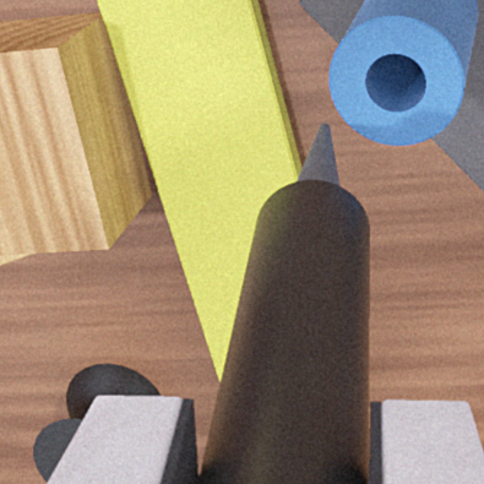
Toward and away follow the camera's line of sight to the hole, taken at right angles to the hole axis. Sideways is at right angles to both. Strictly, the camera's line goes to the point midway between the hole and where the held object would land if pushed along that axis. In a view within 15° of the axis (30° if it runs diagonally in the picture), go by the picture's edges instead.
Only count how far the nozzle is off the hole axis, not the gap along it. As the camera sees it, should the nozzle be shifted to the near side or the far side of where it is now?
the near side
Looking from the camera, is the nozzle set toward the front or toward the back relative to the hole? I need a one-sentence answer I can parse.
It is set toward the back.
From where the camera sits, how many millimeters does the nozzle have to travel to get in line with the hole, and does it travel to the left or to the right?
9 mm, to the right
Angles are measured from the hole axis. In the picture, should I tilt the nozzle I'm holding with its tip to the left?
No
